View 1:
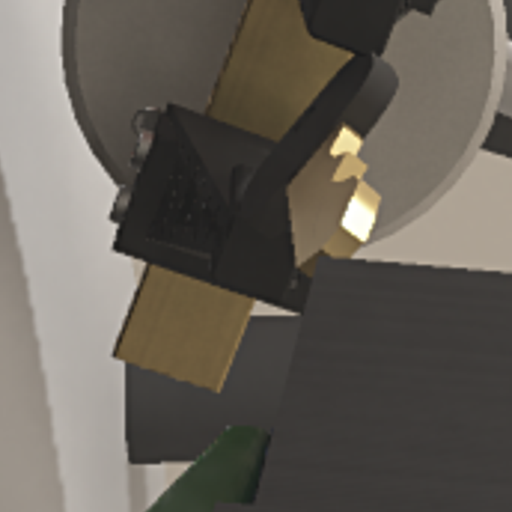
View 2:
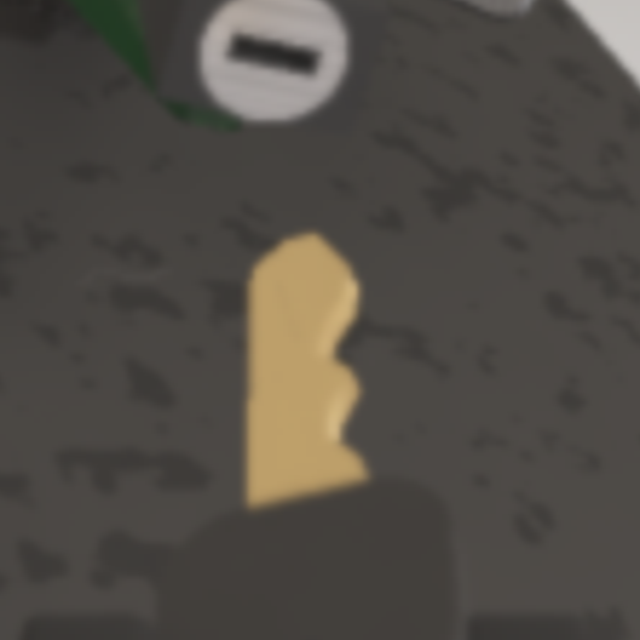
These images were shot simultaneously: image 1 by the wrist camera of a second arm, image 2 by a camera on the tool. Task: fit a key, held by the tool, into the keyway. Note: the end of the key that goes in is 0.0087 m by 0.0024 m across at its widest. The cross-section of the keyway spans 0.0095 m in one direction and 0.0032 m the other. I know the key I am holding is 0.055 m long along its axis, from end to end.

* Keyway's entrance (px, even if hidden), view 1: [413, 405]
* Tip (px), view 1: [343, 245]
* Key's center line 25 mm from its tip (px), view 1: [327, 180]
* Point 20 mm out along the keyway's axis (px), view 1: [423, 294]
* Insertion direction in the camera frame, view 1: [0.04, 0.31, -0.95]
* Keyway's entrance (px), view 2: [274, 54]
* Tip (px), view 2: [304, 248]
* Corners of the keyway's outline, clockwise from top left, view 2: [232, 30], [323, 50], [314, 78], [224, 59]
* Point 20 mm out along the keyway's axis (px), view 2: [305, 141]
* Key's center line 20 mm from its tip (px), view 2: [306, 391]
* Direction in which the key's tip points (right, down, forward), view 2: [0.02, -0.65, 0.76]
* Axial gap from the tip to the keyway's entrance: 27.4 mm
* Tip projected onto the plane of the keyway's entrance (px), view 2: [262, 116]
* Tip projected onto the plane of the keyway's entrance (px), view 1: [311, 386]
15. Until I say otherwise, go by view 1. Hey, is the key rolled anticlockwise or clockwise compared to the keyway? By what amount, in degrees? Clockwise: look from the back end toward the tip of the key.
35° anticlockwise
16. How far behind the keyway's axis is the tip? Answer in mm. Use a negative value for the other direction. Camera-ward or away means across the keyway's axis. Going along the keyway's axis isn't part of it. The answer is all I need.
-0.3
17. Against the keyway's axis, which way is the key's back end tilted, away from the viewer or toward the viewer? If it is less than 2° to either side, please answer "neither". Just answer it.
Away
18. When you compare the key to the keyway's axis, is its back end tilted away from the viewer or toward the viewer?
Away
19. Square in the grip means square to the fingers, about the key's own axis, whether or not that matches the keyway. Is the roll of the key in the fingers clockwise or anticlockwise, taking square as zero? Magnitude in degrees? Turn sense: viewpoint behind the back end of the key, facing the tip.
18° anticlockwise
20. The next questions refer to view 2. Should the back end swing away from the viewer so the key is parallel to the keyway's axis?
No
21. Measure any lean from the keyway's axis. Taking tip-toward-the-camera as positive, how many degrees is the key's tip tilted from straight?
3 degrees
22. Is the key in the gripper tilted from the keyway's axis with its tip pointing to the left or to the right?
Right
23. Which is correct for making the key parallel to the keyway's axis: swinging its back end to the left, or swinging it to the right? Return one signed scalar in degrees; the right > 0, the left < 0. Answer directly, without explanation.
9
